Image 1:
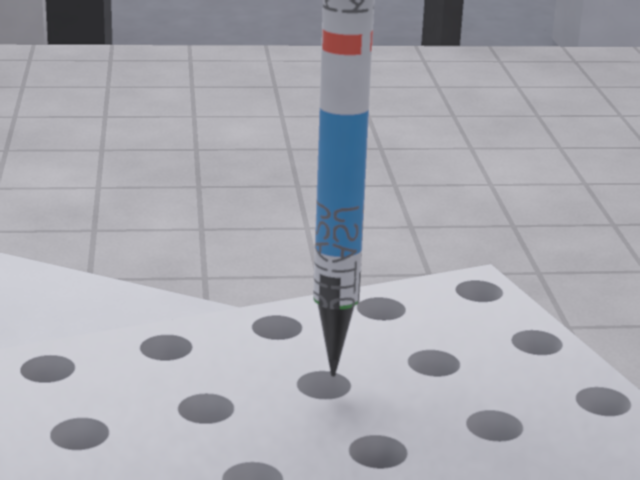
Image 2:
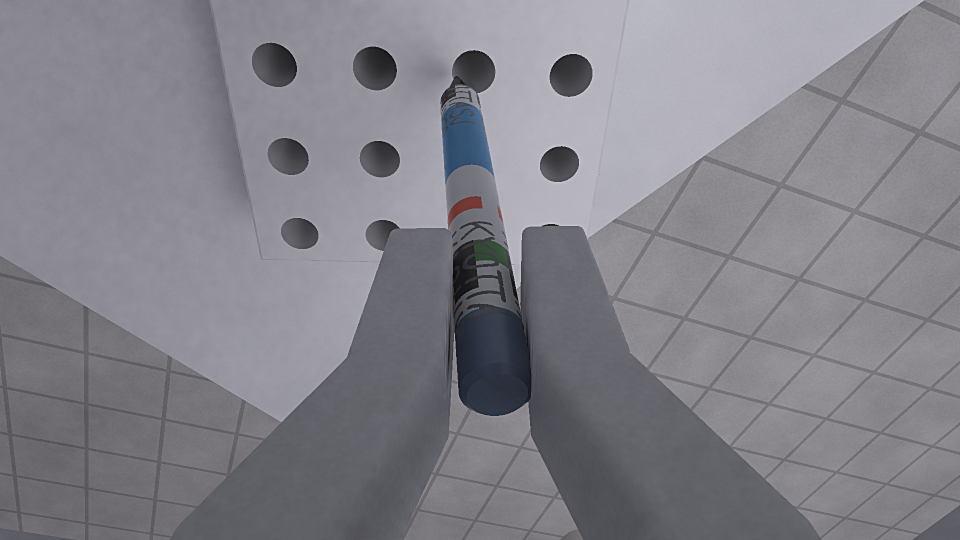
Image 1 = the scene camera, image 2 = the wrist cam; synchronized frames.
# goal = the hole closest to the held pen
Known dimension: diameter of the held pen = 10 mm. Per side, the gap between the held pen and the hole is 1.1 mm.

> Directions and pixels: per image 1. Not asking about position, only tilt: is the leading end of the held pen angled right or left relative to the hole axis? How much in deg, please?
0 degrees
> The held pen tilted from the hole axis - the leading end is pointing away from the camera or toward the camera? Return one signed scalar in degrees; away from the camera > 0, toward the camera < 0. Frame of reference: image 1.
-3
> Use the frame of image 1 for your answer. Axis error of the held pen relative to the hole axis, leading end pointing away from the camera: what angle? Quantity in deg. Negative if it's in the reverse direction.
-3
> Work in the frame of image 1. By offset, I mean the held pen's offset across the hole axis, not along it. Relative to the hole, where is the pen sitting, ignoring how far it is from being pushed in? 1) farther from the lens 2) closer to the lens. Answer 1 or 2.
2
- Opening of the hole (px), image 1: (323, 384)
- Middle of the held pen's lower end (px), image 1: (333, 375)
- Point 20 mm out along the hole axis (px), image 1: (327, 305)
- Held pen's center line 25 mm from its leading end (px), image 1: (337, 270)
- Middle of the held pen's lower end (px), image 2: (456, 77)
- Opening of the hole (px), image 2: (473, 72)
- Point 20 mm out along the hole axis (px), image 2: (475, 98)
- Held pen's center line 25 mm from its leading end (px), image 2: (461, 114)
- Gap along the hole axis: 5.1 mm
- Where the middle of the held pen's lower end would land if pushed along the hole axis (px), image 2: (456, 71)
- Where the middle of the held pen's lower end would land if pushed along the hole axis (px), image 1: (332, 395)
